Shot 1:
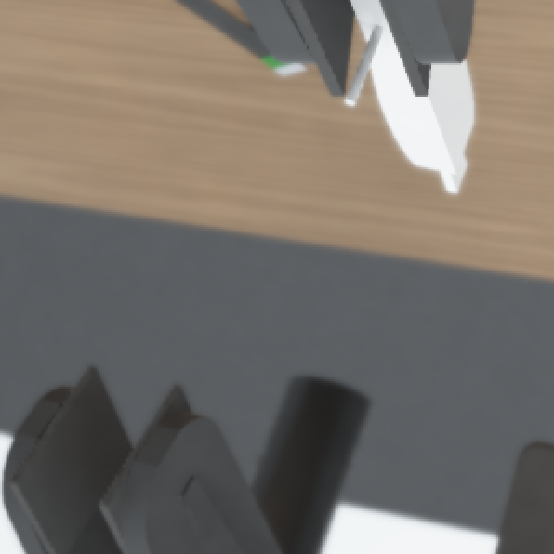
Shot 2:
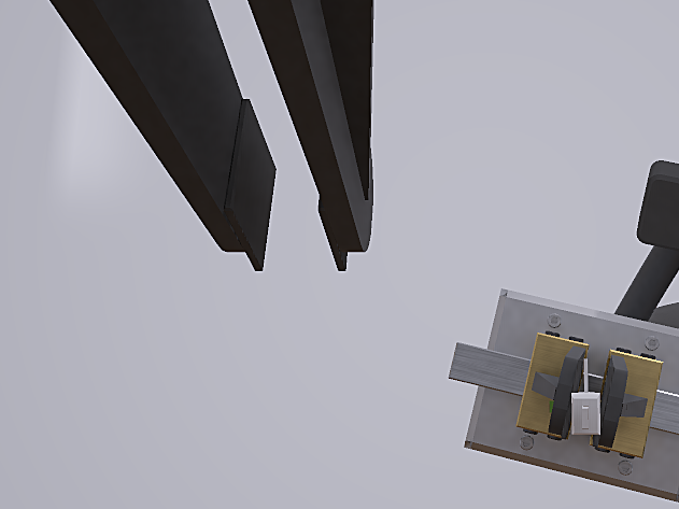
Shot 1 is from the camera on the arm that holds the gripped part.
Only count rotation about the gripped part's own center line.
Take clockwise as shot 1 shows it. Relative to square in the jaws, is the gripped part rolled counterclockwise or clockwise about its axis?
Clockwise
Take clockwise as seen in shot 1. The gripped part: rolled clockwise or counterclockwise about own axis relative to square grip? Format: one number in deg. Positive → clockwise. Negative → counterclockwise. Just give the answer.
+14
